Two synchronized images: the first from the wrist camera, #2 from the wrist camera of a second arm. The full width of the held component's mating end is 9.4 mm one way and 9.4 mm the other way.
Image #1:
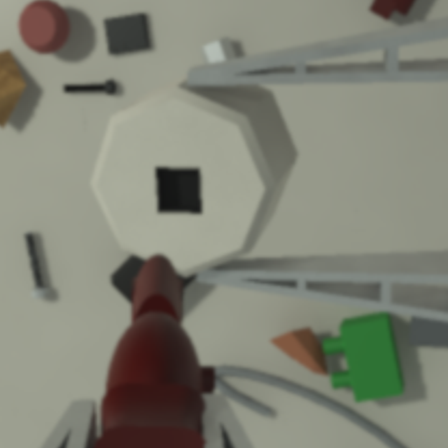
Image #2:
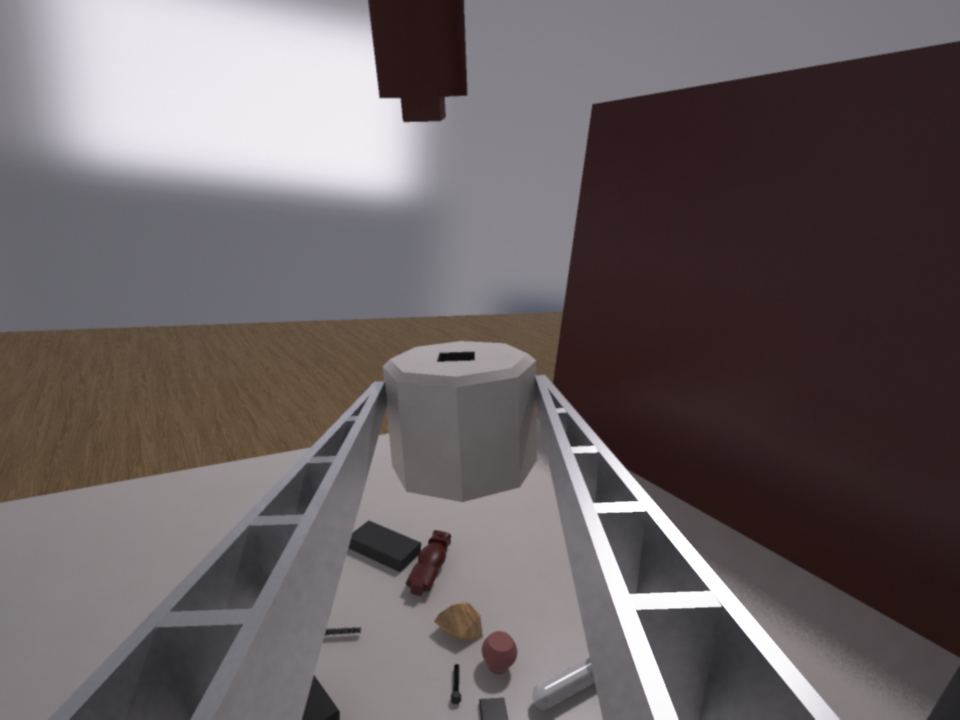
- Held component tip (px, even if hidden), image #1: (157, 300)
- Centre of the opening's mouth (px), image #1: (178, 190)
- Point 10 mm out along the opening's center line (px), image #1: (168, 201)
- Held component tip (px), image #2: (425, 120)
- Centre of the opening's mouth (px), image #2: (456, 356)
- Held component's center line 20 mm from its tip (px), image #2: (417, 24)
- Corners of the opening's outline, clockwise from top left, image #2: (440, 352), (473, 351), (473, 360), (438, 361)
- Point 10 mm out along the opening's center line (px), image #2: (454, 324)
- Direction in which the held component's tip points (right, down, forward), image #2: [0.03, 0.86, 0.50]
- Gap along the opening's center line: 64.7 mm
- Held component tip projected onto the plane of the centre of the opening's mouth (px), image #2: (440, 368)
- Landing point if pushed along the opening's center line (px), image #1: (229, 208)
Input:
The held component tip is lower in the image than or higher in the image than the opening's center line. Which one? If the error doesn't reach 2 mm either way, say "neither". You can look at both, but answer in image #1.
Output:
Lower
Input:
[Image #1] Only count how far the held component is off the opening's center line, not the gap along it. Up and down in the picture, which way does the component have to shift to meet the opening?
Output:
Up
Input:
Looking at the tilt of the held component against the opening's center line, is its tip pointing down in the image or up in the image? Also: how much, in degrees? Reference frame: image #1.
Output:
Down, 1 deg
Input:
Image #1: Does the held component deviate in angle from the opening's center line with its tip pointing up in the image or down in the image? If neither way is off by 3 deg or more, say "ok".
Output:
ok
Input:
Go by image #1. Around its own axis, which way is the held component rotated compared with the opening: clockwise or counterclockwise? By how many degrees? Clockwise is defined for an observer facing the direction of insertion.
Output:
Clockwise, 5 deg
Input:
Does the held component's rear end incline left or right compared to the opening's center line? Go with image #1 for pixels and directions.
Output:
Right
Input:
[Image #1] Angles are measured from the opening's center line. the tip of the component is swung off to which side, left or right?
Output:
left
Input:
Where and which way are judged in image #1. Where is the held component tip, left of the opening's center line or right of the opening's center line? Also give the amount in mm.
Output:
Right, 12.8 mm
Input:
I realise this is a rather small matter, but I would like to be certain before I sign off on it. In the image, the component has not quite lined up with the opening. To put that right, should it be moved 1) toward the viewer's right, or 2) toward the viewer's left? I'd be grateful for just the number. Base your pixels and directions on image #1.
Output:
2
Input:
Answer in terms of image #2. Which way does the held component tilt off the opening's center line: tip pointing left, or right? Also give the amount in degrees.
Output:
Right, 1 deg
